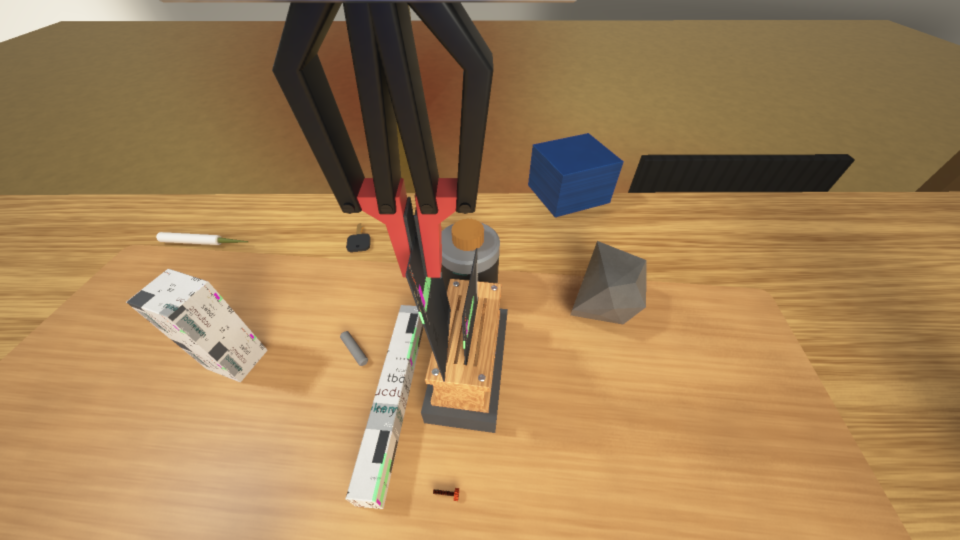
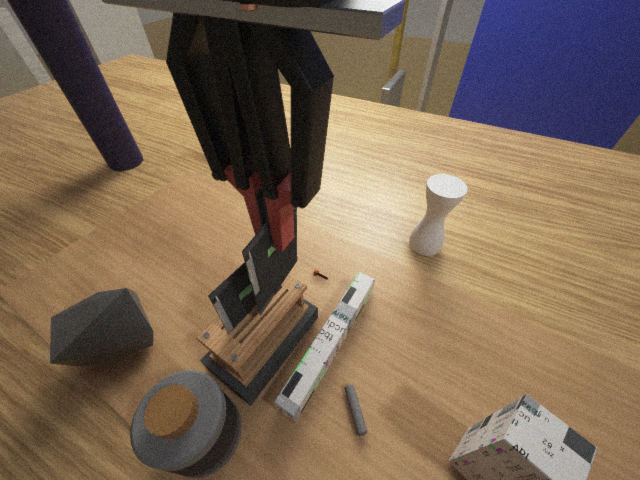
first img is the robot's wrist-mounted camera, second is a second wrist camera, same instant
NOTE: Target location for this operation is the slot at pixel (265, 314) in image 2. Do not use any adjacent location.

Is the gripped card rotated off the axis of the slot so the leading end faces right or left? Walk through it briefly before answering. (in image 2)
Leading end at [279, 286]
50 mm back along its center line: [275, 251]
If it were straight, that would be at [271, 244]
The difference has a component of 2.0 px right
At about 1.54 px/mm, that's 2.0 / 1.54 = 1.3 mm
Its back end leans asin(1.3 / 50) = 1° that way, so its leading end points left
Answer: Left

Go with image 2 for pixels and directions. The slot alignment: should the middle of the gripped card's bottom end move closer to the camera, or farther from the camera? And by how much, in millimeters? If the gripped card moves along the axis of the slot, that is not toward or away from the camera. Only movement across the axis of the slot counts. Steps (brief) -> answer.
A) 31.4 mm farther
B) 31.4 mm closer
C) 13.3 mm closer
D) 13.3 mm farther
Image 2: leading end at [279, 286], slot at [265, 314]
Image 1: leading end at [447, 342], slot at [453, 326]
Let g be the gap along the axis, d the offset away from image 2's camera, and s the offset to the right in image 2
s ≈ 15.9 mm
In image 2 it looks 16.9 mm out along the axis: 0.5 g + 0.86 d - 0.06 s = 16.9
In image 1 it looks -9.6 mm out along the axis: 0.55 g - 0.66 d - 0.5 s = -9.6
Solving: g = 12.9 mm, d = 13.3 mm
Answer: C

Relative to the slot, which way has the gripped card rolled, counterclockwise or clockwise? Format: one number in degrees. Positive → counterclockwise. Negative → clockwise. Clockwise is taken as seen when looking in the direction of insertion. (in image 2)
8

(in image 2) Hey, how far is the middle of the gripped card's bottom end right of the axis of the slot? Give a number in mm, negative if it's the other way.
15.9

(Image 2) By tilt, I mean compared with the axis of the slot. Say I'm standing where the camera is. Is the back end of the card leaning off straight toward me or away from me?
Toward

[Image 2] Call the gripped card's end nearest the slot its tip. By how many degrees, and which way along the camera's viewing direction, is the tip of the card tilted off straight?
8° away from the camera
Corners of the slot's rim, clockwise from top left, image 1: [458, 295], [461, 295], [447, 362], [443, 362]
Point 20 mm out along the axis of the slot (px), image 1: [451, 309]
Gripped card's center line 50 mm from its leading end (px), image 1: [431, 287]
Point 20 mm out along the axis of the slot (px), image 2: [261, 301]
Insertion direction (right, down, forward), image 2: [0.00, 0.67, 0.74]
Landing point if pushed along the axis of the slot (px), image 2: [281, 295]
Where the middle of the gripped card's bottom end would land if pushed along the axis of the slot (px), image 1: [448, 352]

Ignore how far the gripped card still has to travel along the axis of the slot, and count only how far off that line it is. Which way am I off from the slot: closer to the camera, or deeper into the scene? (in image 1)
Closer to the camera.

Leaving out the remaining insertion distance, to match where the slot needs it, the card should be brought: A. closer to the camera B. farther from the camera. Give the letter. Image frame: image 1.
B
